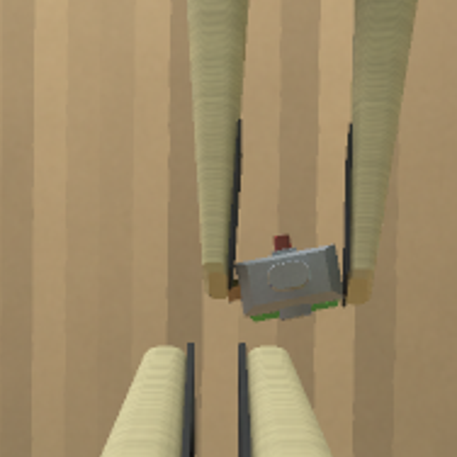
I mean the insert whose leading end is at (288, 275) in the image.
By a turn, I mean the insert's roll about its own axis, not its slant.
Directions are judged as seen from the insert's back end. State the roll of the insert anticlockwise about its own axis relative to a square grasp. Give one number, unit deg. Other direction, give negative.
-13
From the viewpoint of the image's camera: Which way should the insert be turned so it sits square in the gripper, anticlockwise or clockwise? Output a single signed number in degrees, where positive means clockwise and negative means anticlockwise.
+13
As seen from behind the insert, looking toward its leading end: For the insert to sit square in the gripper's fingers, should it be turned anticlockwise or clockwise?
anticlockwise
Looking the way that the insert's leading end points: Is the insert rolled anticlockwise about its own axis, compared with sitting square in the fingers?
no
